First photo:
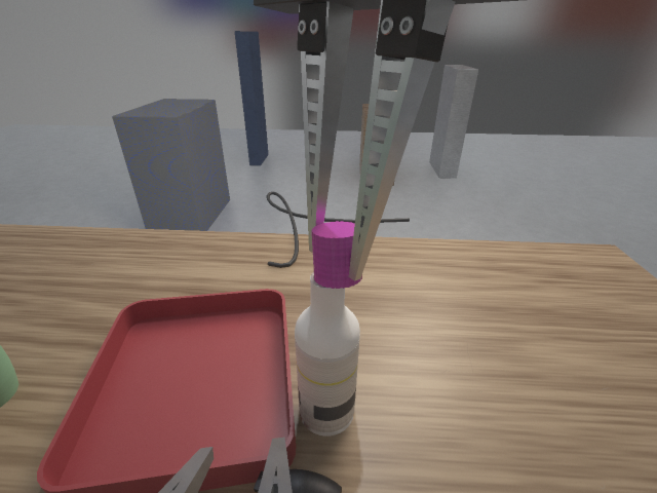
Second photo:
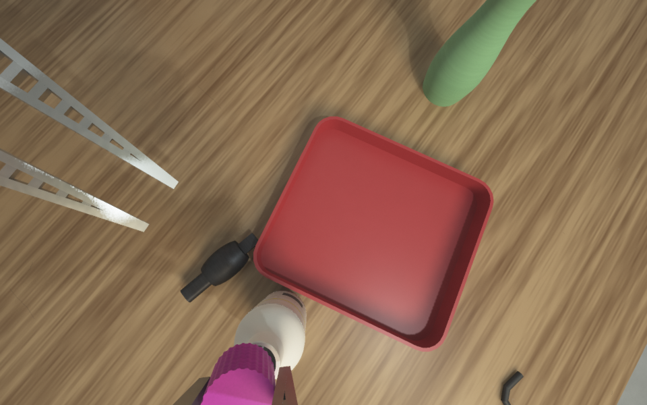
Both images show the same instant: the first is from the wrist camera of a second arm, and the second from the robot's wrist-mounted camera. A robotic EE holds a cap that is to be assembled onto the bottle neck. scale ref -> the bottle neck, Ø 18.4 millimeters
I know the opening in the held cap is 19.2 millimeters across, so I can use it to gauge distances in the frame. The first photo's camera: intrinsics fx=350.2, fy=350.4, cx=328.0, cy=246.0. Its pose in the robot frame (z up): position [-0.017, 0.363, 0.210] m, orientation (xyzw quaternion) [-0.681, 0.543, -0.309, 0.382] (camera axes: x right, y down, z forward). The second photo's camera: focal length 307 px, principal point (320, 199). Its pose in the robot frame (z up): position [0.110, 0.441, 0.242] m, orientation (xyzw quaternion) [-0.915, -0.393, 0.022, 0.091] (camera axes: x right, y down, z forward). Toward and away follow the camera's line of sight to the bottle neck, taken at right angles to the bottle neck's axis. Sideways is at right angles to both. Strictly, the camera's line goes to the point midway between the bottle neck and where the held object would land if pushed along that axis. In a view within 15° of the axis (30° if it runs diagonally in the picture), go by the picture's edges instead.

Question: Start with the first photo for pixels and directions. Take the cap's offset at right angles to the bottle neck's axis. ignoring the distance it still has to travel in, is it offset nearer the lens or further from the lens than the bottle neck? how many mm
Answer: nearer the lens, 2.7 mm
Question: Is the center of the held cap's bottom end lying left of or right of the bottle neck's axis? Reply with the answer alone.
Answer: Right
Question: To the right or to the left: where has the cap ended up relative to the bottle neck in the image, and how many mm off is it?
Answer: To the right, 5.4 mm
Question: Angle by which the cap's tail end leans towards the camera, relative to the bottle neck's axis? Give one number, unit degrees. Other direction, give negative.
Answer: -9.2
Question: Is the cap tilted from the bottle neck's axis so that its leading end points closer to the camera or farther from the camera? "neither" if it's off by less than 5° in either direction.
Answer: Closer
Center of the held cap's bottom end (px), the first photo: (338, 277)
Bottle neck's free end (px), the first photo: (327, 277)
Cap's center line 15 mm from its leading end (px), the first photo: (337, 249)
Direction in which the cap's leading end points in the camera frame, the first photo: [0.03, 0.93, 0.37]
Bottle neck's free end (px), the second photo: (257, 364)
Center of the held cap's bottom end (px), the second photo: (243, 374)
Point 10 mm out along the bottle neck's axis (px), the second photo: (253, 373)
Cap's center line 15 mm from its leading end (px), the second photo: (241, 392)
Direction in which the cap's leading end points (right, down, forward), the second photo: [-0.19, 0.13, 0.97]
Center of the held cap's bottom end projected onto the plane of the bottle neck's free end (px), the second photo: (244, 372)
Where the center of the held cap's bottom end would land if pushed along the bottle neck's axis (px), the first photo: (338, 280)
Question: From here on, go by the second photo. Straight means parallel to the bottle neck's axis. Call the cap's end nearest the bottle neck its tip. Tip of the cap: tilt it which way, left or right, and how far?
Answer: 9.4° to the right
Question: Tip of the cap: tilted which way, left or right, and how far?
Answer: 9.4° to the left
